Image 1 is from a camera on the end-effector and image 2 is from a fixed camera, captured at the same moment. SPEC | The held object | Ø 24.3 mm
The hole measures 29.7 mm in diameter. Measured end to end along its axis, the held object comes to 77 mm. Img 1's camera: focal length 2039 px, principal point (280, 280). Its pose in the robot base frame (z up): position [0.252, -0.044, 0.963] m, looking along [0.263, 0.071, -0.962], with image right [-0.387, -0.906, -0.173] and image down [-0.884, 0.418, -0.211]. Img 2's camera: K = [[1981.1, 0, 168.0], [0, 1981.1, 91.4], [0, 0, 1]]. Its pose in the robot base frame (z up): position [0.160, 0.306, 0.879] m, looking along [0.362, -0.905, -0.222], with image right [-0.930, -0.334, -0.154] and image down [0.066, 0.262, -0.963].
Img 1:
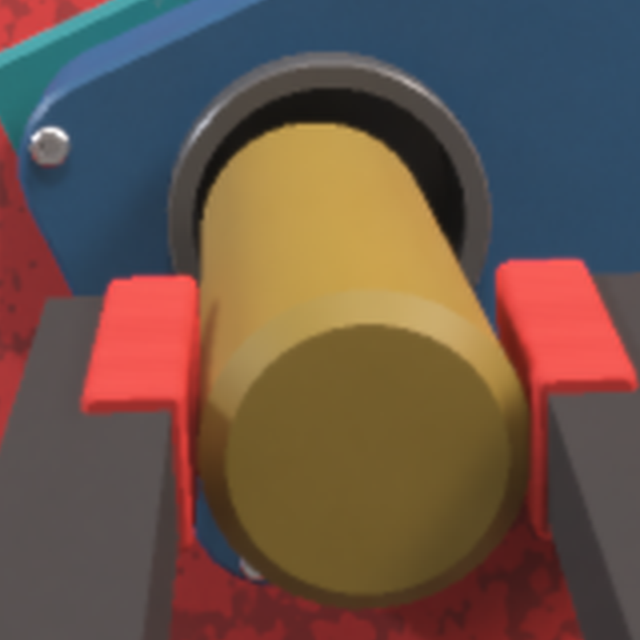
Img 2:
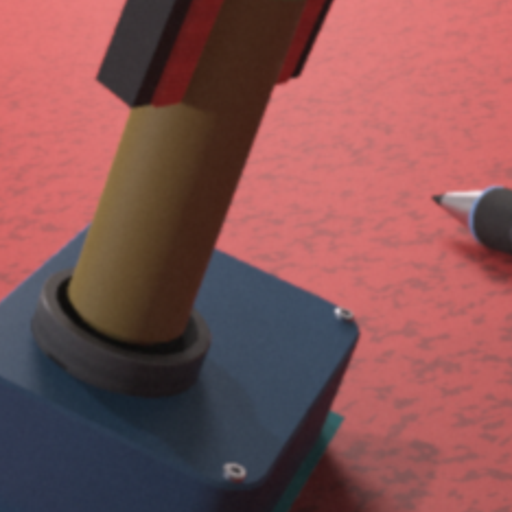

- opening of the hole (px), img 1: (329, 223)
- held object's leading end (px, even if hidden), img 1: (314, 230)
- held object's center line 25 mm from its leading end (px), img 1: (326, 285)
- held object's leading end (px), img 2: (124, 315)
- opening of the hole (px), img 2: (127, 312)
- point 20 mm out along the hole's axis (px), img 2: (158, 226)
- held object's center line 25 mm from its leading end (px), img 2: (163, 206)
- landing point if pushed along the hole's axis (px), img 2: (124, 315)
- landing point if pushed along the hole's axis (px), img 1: (313, 230)
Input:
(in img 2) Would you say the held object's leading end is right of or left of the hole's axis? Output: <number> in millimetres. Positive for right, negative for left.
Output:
-0.4
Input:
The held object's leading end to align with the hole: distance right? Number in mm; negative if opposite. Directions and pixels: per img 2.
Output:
0.4
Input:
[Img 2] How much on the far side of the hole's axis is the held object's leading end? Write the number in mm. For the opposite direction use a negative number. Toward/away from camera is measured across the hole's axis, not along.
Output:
-1.8
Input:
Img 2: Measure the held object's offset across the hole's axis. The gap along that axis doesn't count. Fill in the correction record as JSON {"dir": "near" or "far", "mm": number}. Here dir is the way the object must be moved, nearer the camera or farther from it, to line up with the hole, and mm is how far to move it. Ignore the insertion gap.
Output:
{"dir": "far", "mm": 1.8}
